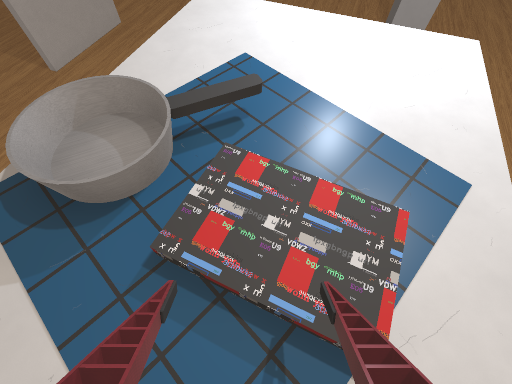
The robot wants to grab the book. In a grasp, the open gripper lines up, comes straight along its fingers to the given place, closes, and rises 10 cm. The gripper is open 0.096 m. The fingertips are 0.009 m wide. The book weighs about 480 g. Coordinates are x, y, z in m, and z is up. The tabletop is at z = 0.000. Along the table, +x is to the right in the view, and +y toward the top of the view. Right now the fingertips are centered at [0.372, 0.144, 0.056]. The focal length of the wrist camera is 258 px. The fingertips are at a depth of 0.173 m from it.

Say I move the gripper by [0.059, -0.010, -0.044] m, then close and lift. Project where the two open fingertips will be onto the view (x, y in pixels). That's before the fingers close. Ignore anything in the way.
[261, 311] and [381, 312]

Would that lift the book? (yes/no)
no

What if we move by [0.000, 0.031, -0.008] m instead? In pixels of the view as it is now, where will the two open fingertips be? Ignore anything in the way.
[186, 246] and [312, 247]

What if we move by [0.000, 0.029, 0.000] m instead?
[183, 244] and [314, 245]

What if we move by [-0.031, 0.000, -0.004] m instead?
[132, 287] and [273, 288]

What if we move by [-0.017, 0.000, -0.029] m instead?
[163, 294] and [289, 295]

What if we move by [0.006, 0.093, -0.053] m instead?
[209, 203] and [302, 205]

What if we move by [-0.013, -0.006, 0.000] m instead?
[155, 295] and [302, 296]

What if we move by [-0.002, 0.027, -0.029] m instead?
[188, 259] and [305, 261]
